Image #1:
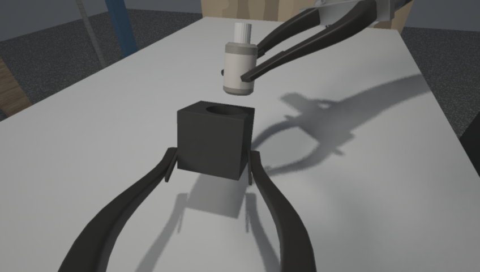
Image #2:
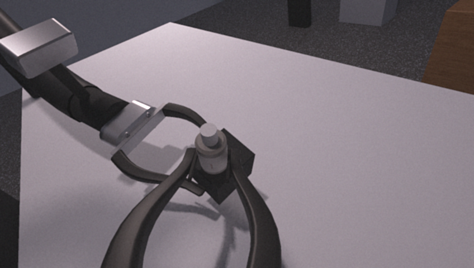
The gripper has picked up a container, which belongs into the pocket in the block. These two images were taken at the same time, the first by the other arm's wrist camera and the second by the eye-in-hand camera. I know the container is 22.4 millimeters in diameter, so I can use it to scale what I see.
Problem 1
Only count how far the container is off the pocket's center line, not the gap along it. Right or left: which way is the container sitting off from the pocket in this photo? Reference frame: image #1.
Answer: right

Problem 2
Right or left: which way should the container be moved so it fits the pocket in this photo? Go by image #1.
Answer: left

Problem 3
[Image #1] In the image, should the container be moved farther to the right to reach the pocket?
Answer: No

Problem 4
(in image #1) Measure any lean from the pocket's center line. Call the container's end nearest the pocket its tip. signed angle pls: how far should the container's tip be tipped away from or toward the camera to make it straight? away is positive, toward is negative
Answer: -3°

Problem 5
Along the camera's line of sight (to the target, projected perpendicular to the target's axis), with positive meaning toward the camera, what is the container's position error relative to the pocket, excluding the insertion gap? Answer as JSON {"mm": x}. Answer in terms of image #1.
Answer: {"mm": -4.9}

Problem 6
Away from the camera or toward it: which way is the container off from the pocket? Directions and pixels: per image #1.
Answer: away

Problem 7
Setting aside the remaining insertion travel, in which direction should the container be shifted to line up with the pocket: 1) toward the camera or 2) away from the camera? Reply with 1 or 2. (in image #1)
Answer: 1
